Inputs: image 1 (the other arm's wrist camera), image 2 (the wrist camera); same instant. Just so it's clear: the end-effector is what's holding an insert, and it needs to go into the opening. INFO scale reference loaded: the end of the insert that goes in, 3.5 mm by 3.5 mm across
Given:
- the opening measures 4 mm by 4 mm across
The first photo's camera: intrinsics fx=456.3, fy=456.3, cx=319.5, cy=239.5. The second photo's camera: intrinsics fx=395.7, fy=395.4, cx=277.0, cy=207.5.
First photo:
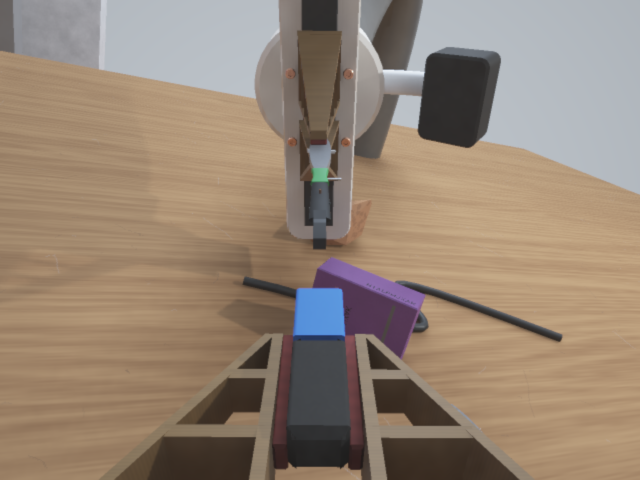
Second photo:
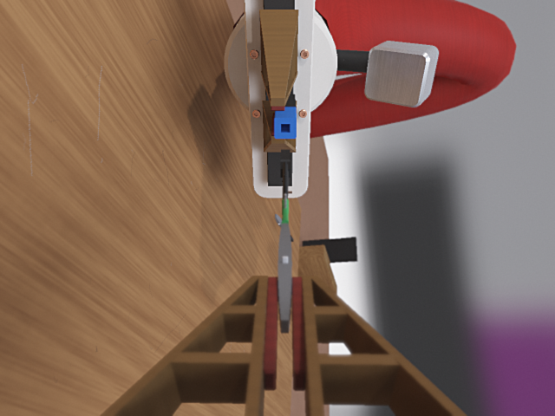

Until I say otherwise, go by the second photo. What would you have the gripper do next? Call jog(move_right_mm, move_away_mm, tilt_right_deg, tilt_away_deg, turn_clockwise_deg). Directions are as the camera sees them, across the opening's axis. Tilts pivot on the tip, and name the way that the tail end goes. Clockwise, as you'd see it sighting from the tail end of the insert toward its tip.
jog(0.0, 0.0, 0, 0, 0)

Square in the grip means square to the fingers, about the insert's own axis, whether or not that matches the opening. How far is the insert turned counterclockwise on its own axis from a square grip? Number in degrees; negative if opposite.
0
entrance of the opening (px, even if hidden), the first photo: (319, 306)
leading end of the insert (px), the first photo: (319, 243)
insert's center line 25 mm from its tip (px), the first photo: (319, 201)
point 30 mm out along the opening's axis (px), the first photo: (319, 234)
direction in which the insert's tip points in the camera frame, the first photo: [0.00, 0.52, -0.85]
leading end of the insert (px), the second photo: (285, 153)
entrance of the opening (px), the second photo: (285, 128)
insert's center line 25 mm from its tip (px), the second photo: (285, 186)
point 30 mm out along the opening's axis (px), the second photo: (285, 158)
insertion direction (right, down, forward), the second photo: [0.02, -0.55, 0.83]
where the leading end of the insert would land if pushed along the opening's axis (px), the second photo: (285, 128)
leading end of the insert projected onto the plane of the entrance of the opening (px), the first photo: (319, 306)

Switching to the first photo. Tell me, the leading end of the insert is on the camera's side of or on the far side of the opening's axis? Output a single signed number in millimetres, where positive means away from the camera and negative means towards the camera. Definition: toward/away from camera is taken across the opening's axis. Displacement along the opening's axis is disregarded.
0
